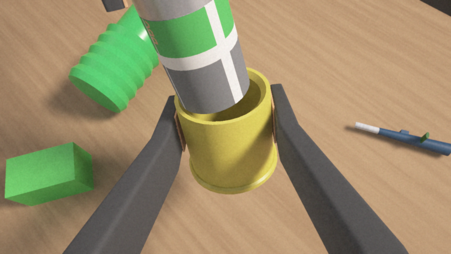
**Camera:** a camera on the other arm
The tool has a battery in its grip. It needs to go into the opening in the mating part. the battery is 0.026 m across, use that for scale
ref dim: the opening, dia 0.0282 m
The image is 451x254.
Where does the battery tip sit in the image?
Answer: (214, 89)

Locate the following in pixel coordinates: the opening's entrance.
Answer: (221, 91)

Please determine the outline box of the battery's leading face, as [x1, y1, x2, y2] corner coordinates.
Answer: [180, 66, 249, 114]

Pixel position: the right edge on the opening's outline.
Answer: (259, 85)

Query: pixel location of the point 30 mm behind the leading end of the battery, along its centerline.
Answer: (186, 12)

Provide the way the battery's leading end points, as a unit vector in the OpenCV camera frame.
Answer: [0.26, 0.68, 0.69]

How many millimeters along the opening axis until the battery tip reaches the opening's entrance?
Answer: 1.8 mm

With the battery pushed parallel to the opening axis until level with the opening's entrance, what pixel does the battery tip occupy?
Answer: (215, 93)

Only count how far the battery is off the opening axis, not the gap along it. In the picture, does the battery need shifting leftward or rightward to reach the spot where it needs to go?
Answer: It needs shifting rightward.

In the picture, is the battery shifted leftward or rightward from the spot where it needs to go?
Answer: It's shifted leftward.

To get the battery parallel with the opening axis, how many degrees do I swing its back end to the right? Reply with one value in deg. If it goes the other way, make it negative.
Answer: 8

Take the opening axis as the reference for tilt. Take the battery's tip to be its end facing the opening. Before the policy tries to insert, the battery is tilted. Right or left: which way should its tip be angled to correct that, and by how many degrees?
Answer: Left, 8 degrees
